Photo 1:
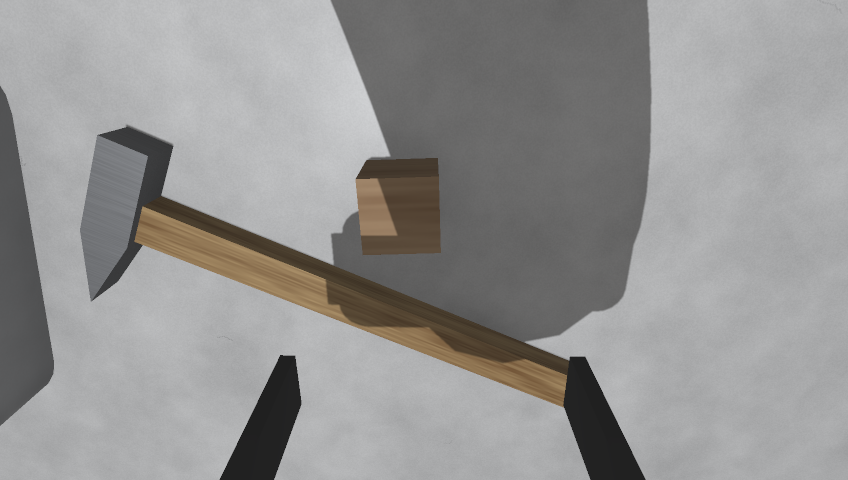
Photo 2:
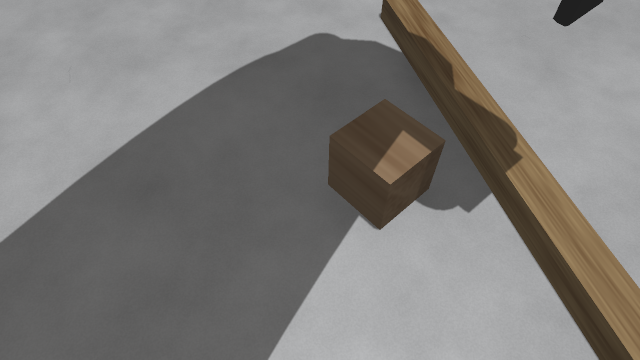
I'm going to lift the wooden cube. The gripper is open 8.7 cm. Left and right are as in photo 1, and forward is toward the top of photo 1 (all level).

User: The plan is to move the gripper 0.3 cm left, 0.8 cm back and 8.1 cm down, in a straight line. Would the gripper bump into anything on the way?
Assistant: Yes.
